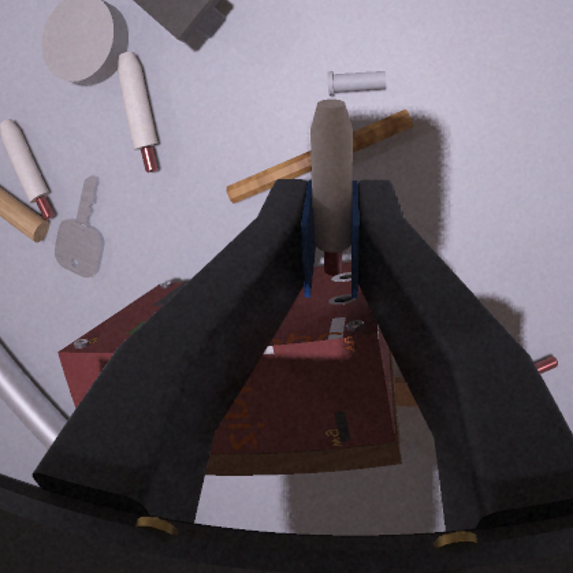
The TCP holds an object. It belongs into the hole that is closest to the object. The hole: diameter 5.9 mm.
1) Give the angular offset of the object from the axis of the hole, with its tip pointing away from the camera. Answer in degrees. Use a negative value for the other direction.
23
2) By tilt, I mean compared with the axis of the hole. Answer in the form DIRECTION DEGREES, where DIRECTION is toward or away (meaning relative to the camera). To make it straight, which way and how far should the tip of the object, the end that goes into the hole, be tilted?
toward 23
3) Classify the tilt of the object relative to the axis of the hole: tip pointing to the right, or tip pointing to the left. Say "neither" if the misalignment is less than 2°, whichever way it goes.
Left
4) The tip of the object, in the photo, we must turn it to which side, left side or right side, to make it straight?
right
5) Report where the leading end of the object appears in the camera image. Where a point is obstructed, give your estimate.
(333, 272)
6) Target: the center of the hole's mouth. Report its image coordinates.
(343, 299)
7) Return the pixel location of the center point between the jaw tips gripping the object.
(333, 214)
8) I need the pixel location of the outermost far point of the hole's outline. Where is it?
(343, 296)
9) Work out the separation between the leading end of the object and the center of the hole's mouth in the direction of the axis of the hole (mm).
9.2
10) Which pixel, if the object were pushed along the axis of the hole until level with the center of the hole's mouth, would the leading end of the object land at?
(338, 300)
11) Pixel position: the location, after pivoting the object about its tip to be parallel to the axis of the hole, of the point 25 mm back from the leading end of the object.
(319, 190)
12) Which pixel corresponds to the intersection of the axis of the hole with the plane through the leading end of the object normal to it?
(338, 270)
